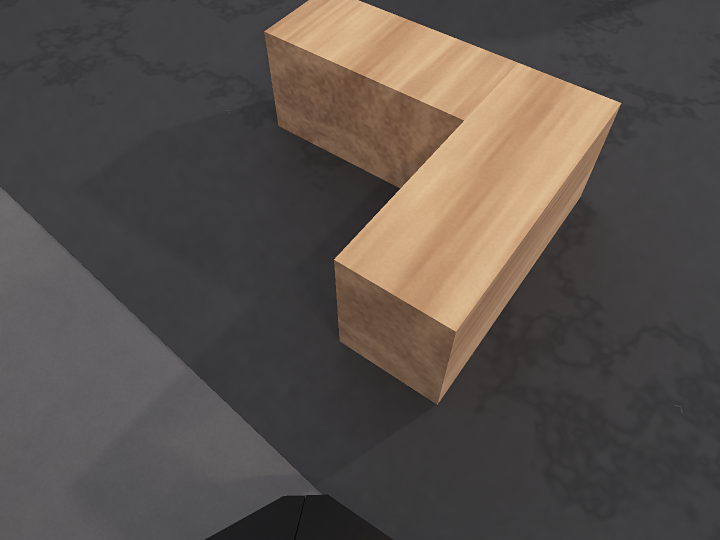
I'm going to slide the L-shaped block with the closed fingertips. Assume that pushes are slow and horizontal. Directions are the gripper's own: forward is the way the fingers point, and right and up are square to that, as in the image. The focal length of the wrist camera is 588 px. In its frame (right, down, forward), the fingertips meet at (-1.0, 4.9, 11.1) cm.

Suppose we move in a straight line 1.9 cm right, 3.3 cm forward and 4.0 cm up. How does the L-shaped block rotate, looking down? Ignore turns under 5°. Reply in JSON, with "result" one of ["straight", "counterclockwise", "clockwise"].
{"result": "straight"}
